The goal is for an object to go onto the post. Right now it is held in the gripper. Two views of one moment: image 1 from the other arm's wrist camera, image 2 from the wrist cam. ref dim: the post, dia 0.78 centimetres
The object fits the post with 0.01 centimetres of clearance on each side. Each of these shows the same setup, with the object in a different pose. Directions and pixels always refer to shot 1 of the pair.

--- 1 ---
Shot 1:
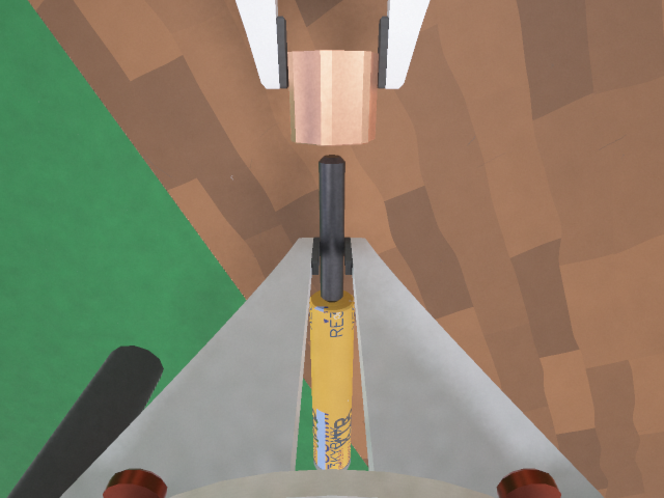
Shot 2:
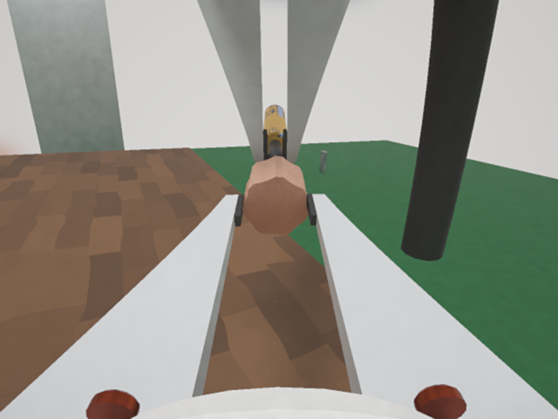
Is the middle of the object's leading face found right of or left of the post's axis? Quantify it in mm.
0.0 mm
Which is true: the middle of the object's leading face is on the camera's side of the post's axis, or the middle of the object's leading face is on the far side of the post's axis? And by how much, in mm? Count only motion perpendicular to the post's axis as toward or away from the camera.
0.0 mm
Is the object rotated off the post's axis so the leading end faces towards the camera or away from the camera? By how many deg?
0 degrees
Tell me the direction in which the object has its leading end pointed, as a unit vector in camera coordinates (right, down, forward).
[0.00, 0.91, 0.41]
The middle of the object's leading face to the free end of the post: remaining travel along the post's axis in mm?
4.7 mm

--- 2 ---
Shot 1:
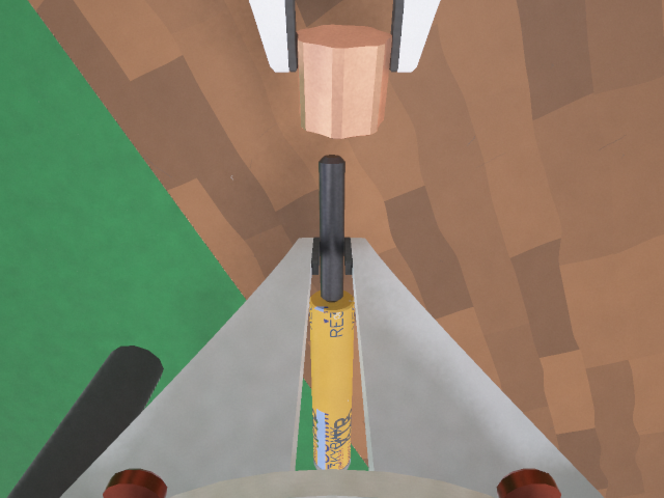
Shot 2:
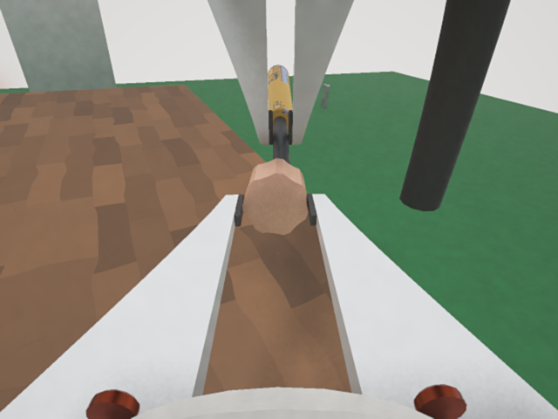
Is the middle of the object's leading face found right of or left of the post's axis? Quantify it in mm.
right, 2.5 mm
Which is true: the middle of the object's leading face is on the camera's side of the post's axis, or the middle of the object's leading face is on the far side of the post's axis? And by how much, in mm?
far side, 2.9 mm
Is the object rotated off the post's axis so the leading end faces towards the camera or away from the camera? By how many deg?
away, 17 degrees
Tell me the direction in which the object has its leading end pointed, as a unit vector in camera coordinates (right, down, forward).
[-0.02, 0.75, 0.66]
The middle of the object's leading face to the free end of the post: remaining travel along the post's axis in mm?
9.5 mm

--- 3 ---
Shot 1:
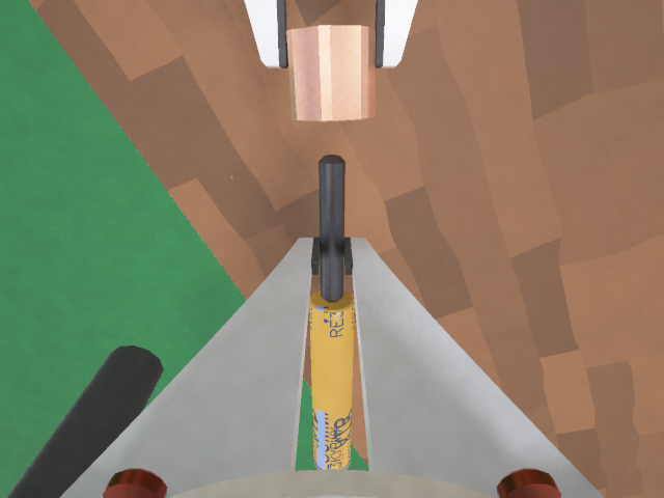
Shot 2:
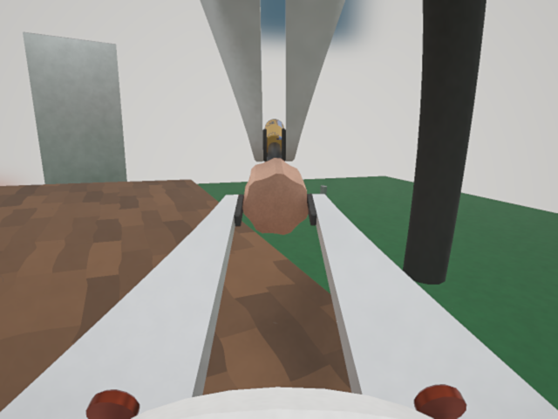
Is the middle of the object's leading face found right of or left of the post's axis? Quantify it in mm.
right, 0.1 mm
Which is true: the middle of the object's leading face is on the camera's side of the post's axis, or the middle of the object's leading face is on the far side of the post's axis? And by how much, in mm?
far side, 4.4 mm
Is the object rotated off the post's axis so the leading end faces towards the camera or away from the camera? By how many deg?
towards, 1 degree
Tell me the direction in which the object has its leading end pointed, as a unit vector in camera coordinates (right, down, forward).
[0.03, 0.92, 0.39]
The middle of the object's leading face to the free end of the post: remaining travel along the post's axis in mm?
10.0 mm
